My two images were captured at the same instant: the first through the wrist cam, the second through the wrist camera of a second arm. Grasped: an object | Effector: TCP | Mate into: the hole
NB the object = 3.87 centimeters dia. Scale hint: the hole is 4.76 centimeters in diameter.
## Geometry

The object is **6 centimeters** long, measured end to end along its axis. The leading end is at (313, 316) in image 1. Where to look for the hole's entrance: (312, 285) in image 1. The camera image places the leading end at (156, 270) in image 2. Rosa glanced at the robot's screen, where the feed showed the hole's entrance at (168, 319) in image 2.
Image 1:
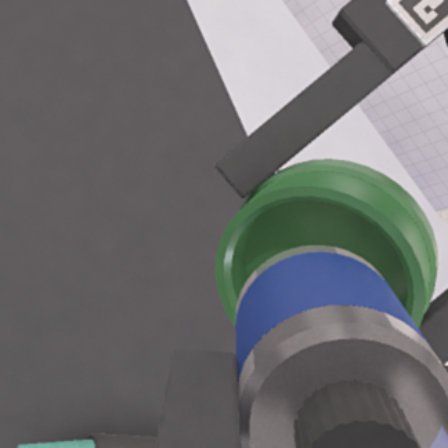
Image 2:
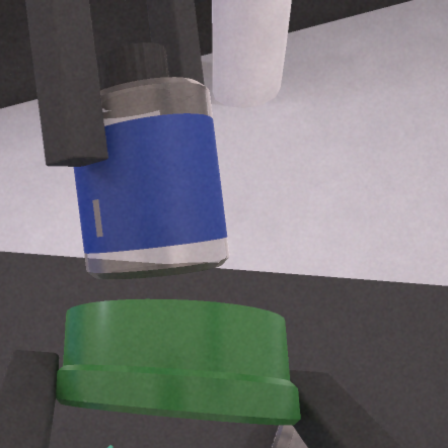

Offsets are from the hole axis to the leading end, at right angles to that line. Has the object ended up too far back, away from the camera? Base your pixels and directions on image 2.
No

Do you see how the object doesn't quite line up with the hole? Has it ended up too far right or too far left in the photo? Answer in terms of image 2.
It's ended up too far left.

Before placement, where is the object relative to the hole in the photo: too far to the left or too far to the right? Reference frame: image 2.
It's too far to the left.

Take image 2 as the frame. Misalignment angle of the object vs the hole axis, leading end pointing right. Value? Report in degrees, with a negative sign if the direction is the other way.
7

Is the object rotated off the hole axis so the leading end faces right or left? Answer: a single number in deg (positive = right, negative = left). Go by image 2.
7

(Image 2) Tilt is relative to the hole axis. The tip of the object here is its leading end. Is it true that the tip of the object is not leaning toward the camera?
Yes

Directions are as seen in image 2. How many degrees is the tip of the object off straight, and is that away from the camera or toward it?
20°, away from the camera

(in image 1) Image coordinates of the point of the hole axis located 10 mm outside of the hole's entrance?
(302, 302)

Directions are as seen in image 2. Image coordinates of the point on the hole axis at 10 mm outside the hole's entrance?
(168, 284)

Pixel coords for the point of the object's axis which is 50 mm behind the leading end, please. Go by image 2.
(134, 92)

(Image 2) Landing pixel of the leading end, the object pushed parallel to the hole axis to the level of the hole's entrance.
(156, 318)

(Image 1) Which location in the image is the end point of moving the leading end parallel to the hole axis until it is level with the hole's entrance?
(325, 293)

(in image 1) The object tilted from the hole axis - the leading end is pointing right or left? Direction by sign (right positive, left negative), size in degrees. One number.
-17

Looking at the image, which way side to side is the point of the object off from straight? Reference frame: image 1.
Left

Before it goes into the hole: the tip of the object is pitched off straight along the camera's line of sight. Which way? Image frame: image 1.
Away from the lens

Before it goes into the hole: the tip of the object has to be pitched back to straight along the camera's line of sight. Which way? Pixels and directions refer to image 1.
Toward the lens
